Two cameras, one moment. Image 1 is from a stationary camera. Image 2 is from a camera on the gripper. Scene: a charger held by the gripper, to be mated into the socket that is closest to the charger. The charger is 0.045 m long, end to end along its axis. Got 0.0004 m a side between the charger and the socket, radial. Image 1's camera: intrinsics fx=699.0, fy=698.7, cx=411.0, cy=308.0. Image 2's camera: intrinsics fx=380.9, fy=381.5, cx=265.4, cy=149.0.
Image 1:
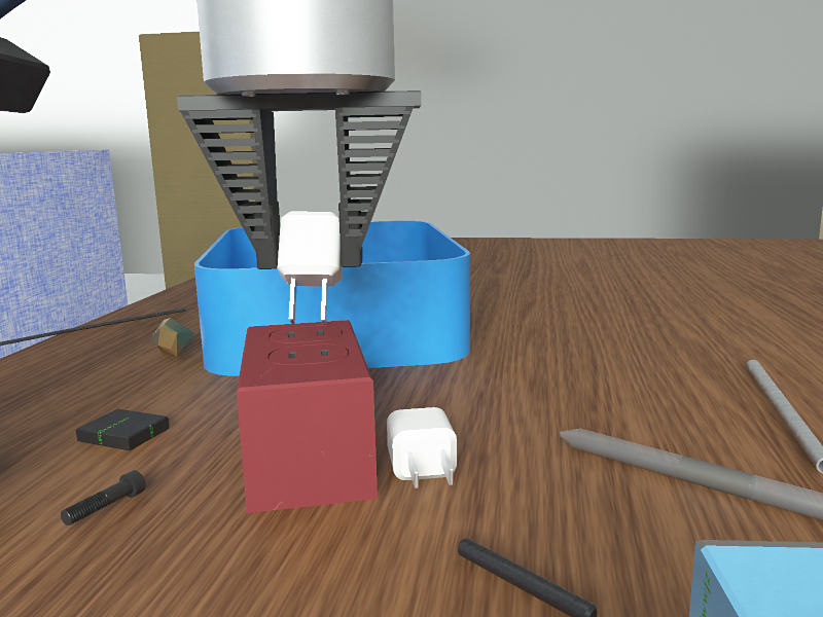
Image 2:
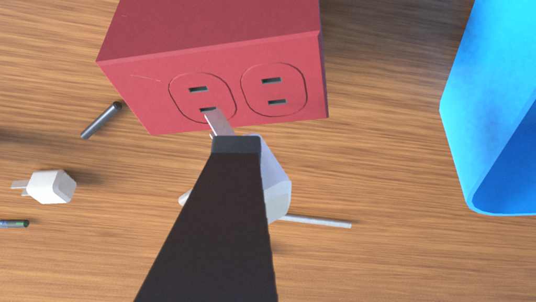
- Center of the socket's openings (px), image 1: (308, 354)
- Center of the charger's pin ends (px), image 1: (307, 322)
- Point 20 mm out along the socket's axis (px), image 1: (305, 304)
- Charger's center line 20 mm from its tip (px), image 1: (310, 275)
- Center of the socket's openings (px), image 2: (203, 100)
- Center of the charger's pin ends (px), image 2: (214, 121)
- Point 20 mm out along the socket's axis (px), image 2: (197, 139)
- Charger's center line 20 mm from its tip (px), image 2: (236, 159)
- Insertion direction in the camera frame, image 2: [0.03, -0.83, 0.56]
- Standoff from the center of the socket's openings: 11.6 mm
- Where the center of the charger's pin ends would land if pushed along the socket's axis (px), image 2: (217, 99)
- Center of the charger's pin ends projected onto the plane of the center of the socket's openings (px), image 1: (309, 349)

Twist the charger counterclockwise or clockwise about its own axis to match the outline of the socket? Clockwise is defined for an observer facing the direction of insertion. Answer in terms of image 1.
Counterclockwise

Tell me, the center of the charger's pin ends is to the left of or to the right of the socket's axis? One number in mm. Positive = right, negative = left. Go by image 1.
0.3

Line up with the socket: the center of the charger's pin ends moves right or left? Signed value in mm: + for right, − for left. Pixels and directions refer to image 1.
-0.3

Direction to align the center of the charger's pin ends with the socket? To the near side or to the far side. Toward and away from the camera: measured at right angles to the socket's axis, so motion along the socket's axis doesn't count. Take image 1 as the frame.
Near side

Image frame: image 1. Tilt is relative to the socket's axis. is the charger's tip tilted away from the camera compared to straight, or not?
no

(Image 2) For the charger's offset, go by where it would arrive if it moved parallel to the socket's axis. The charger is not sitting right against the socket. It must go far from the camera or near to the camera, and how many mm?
Far from the camera, by 1.9 mm.

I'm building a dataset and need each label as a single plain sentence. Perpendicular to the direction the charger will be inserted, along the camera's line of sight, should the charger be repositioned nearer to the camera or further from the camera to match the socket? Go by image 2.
It should be repositioned further from the camera.
